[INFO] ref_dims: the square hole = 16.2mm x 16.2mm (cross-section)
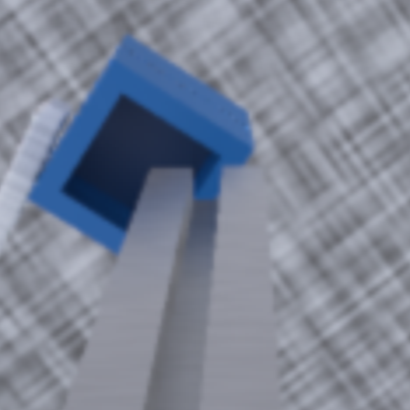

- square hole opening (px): [140, 173]
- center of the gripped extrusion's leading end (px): [208, 223]
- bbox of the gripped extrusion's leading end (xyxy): [150, 166, 266, 279]
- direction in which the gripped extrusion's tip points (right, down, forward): [-0.02, -0.21, 0.98]
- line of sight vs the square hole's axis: 8.6°
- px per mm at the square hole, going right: 7.3
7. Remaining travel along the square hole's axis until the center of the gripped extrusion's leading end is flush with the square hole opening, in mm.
Unclear from nearly end-on: probably 6 to 34 mm. A side view would help.
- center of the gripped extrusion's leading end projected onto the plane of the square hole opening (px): [208, 209]
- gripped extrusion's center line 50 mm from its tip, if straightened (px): [210, 302]
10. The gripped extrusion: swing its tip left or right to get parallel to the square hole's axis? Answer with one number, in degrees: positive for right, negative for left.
-1.2
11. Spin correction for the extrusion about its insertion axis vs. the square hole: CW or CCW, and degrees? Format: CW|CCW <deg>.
CW 33.6
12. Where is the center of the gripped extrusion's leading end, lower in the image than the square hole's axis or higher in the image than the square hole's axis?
lower
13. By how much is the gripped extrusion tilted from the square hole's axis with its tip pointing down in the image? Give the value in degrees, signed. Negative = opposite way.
0.8
